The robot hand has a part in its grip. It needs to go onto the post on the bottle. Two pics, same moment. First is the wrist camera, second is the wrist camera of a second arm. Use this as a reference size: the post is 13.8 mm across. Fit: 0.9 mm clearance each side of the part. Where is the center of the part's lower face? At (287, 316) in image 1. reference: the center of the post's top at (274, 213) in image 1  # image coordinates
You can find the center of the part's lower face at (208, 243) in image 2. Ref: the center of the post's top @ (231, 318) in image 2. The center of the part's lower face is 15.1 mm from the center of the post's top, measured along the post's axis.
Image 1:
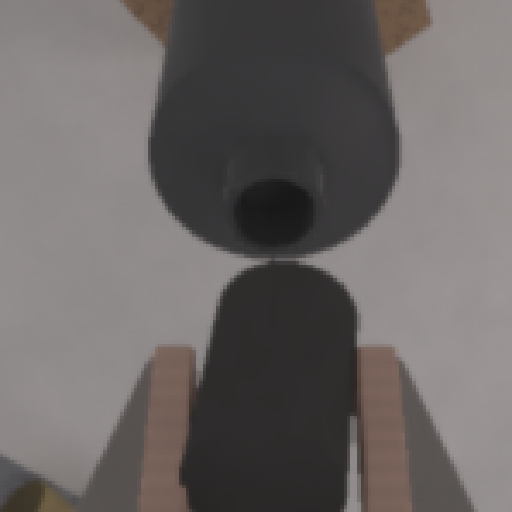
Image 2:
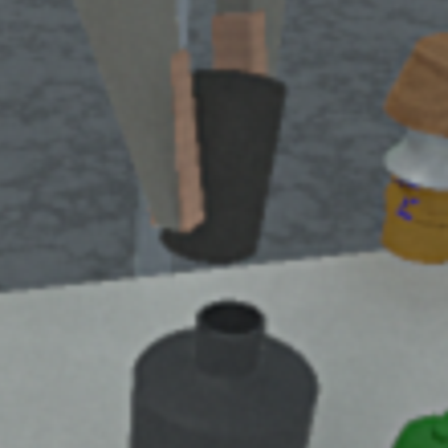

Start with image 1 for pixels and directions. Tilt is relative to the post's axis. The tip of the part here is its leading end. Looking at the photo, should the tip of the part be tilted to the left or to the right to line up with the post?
To the left.
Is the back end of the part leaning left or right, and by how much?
Left, 6°
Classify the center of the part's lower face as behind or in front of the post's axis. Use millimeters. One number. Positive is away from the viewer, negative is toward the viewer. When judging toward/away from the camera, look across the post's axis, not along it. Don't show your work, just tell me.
5.8
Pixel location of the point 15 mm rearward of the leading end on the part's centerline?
(275, 397)
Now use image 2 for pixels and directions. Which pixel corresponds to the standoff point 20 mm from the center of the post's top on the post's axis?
(243, 225)
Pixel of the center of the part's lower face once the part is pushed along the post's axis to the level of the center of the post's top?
(201, 312)
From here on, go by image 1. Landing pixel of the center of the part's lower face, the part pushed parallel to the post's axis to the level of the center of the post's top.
(286, 247)
